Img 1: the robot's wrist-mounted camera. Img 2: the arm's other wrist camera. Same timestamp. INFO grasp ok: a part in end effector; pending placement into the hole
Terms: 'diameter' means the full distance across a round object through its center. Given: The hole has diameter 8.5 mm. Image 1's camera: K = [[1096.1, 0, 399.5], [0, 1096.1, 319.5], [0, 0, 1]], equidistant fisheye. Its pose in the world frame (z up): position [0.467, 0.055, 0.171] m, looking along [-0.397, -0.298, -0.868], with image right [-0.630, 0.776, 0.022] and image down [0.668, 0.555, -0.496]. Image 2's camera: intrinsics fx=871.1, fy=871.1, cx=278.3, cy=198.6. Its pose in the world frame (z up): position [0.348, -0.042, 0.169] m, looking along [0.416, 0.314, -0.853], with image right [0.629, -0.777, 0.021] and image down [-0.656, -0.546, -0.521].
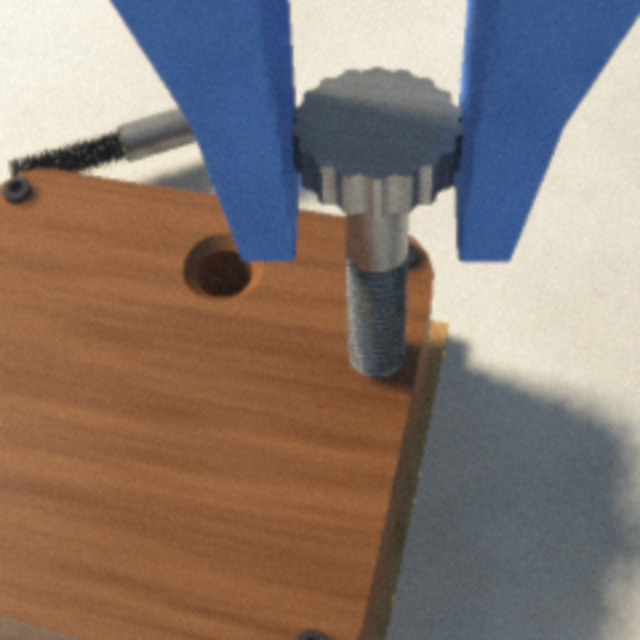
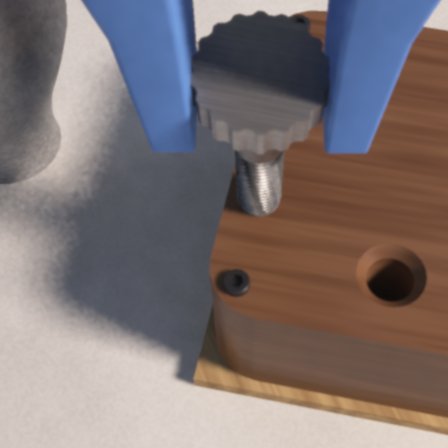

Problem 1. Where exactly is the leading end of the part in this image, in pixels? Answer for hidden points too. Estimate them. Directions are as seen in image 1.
(376, 356)
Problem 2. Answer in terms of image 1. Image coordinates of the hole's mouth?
(223, 267)
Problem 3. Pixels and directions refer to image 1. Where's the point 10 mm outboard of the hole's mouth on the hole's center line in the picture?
(215, 229)
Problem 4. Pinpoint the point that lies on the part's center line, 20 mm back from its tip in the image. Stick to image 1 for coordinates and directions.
(376, 261)
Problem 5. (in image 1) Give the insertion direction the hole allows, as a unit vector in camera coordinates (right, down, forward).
[-0.02, 0.50, 0.87]
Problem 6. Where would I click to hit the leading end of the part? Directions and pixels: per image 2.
(258, 197)
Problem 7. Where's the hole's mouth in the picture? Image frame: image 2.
(391, 274)
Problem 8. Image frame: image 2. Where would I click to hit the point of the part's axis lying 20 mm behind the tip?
(259, 148)
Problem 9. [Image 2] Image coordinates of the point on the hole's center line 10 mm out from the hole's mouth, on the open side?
(399, 247)
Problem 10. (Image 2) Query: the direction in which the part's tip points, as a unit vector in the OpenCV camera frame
[-0.03, 0.39, 0.92]
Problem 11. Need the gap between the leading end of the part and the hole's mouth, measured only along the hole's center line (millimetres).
0.7
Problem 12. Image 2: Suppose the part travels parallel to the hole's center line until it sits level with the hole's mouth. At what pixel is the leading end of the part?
(258, 199)
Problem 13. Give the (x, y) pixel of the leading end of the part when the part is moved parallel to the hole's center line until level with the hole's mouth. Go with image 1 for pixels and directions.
(376, 358)
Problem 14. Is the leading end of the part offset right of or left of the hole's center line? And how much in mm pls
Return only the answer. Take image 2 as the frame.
24.9 mm left
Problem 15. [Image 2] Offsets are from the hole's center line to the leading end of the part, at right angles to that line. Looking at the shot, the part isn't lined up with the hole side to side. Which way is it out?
Left
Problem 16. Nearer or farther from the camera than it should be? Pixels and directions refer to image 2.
farther
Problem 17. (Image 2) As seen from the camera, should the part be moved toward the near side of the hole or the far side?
near
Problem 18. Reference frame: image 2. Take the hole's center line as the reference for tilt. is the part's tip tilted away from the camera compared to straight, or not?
yes
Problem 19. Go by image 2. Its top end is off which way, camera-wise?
Toward the camera.
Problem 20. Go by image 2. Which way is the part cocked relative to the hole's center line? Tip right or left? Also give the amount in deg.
2 degrees left
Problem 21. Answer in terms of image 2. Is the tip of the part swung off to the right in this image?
No.
